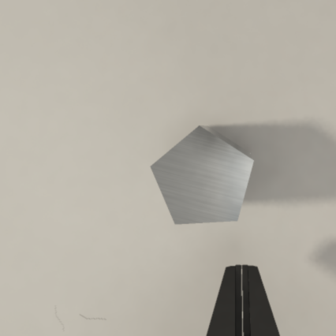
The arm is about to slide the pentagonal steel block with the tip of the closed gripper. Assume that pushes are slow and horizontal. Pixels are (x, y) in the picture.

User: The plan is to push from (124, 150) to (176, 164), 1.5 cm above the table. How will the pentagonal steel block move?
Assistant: It slides along with almost no turn.
